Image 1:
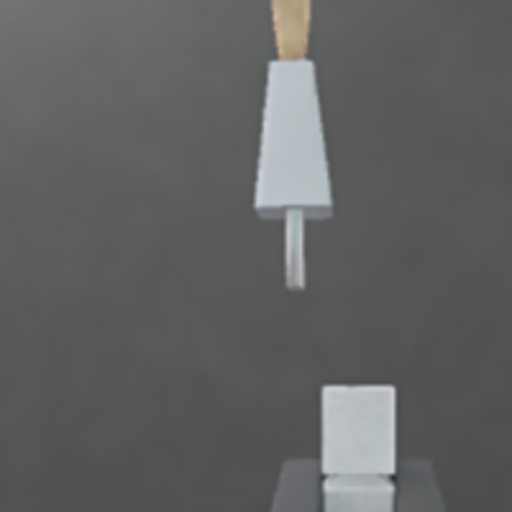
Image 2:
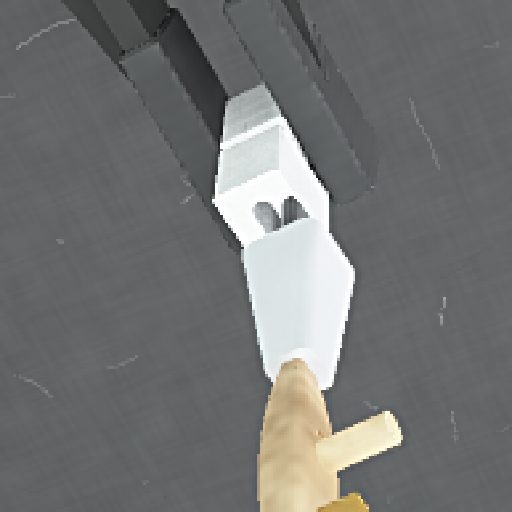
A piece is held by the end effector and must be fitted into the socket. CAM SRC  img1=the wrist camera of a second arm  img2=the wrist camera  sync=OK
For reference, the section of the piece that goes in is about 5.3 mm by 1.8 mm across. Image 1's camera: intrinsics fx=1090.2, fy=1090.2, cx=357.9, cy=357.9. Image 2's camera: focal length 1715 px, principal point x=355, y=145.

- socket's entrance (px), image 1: x=358, y=388
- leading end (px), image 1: x=296, y=288
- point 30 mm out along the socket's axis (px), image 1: x=358, y=144
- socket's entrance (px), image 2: x=271, y=223
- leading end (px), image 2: x=298, y=214
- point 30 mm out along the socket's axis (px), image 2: x=257, y=392
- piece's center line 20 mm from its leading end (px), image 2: x=298, y=333
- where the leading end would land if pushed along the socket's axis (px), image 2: x=302, y=156
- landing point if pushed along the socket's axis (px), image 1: x=296, y=389
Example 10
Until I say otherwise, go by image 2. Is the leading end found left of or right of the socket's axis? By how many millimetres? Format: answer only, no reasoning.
right, 2.9 mm
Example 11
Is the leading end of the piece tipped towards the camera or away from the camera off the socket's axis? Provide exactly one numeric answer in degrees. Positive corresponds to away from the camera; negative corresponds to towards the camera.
0
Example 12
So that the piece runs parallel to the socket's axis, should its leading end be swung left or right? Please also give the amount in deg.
right, 2 degrees
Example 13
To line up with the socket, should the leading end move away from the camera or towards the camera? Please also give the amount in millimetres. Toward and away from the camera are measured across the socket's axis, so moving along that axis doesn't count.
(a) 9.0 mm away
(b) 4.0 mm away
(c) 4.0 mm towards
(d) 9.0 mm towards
a
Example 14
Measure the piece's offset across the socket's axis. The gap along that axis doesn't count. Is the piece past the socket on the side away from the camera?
No
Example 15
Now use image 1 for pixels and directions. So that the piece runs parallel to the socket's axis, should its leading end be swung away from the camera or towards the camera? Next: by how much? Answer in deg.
away, 1 degree
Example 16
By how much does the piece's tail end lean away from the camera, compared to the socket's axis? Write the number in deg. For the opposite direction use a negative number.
1
